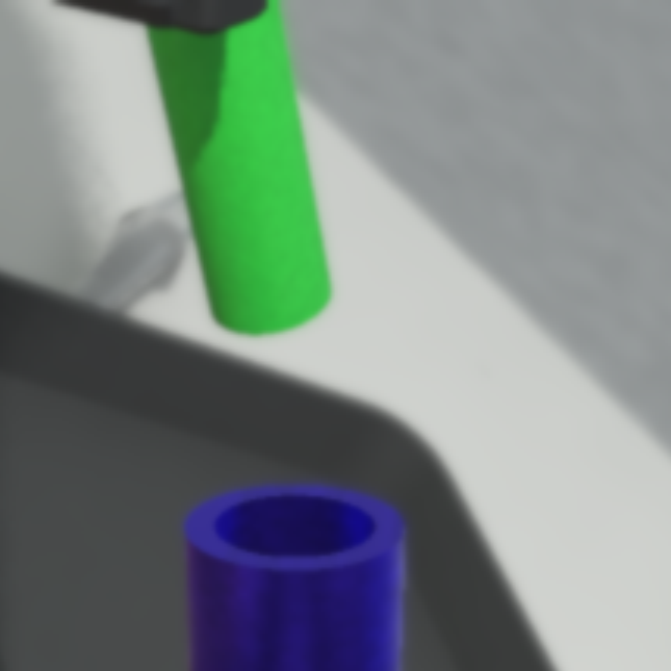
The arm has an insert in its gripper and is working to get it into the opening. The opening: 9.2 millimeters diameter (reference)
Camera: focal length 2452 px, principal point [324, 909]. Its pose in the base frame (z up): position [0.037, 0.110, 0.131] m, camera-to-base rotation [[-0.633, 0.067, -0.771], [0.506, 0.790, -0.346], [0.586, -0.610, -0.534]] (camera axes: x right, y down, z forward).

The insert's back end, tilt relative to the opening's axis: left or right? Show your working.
Tip at [271, 299]
10 mm back along its center line: [238, 139]
If it were straight, that would be at [270, 117]
The difference has a component of 32.1 px left
At about 18.67 px/mm, that's 32.1 / 18.67 = 1.7 mm
Its back end leans asin(1.7 / 10) = 10° that way, so its tip points right
So: left

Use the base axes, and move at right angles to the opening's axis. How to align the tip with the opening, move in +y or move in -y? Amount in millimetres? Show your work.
Move right ≈ 1.3 mm, along [-0.65, 0.50, 0.58]
Move away from the camera ≈ -5.5 mm, along [-0.68, -0.71, -0.15]
y: 1.3 × 0.5 + -5.5 × -0.71 = 4.6 mm
So: 4.6 mm +y

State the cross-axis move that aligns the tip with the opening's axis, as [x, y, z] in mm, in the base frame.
[2.9, 4.6, 1.6]

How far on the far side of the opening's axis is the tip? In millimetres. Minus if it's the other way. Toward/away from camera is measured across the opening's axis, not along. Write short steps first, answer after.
Tip at [271, 299], opening at [294, 525]
Gap along the axis ≈ 11.3 mm
Pushed straight in, it lands at [271, 489]
Its miss has a component of 36.1 px away from the camera
Scale that way ≈ 6.6 px/mm
Offset = 36.1 / 6.6 = 5.5 mm
So: 5.5

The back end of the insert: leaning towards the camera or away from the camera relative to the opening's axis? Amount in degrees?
16° towards

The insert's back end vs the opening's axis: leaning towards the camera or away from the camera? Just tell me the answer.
towards

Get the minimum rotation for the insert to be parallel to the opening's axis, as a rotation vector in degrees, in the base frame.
[3, -15, -11]
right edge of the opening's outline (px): [375, 525]
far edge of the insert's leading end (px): [268, 264]
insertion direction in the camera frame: [-0.01, 0.85, 0.52]
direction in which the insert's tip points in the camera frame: [0.16, 0.67, 0.73]
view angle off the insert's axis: 57°
